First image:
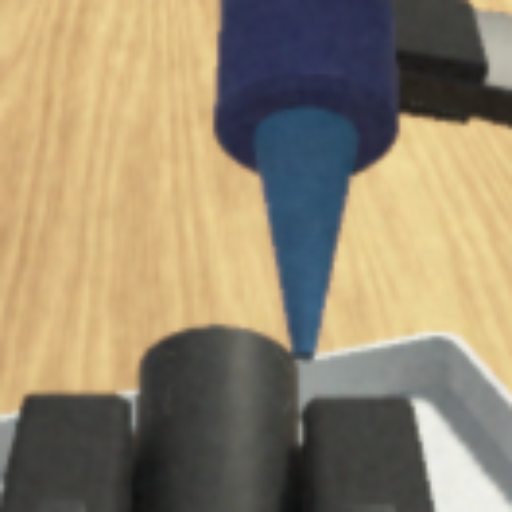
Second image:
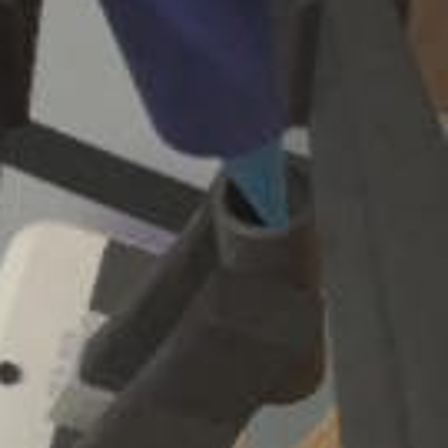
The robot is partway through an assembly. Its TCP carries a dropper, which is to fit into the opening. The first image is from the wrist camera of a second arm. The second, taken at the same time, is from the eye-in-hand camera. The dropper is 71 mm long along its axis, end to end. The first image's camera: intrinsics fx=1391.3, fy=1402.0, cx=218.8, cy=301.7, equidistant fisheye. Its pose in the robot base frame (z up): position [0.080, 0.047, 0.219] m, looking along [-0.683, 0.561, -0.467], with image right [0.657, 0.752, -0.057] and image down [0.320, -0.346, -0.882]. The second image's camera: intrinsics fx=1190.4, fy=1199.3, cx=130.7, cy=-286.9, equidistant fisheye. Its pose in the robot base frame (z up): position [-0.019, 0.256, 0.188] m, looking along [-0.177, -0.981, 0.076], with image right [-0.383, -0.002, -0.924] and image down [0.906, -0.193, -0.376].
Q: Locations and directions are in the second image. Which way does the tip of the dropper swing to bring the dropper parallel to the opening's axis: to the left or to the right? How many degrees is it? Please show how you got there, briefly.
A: Tip at (278, 224)
30 mm back along its center line: (214, 50)
If it were straight, that would be at (262, 43)
The difference has a component of 48.4 px to the left
At about 9.99 px/mm, that's 48.4 / 9.99 = 4.8 mm
Its back end leans asin(4.8 / 30) = 9° that way, so its tip points to the right
So: 9° left
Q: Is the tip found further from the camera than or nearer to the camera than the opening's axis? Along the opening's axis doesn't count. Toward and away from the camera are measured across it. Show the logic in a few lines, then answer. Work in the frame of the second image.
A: The second image: tip at (278, 224), opening at (266, 192)
The first image: tip at (303, 356), opening at (218, 369)
Let g be the gap along the axis, d the offset away from the second image's camera, and s the offset to the right in the second image
s ≈ 1.1 mm
In the second image it looks -3.9 mm out along the axis: 0.63 g + 0.78 d = -3.9
In the first image it looks 7.3 mm across the axis (right is positive): -0.98 d - 0.18 s = 7.3
Solving: g = 3.3 mm, d = -7.7 mm
So: Nearer
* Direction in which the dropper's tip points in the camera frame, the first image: [-0.04, 0.88, -0.47]
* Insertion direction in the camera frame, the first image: [-0.01, 0.80, -0.61]
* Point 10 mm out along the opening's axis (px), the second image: (261, 140)
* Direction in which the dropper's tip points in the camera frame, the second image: [0.29, 0.85, 0.44]
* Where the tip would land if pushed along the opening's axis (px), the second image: (279, 240)
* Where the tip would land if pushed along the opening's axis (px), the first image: (304, 387)
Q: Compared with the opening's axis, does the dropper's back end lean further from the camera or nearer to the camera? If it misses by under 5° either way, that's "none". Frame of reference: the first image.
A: Nearer
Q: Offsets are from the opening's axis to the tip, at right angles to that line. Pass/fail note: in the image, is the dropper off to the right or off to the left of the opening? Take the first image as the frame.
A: Off to the right
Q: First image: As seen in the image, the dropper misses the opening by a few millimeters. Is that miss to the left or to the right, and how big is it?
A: To the right, 7.2 mm
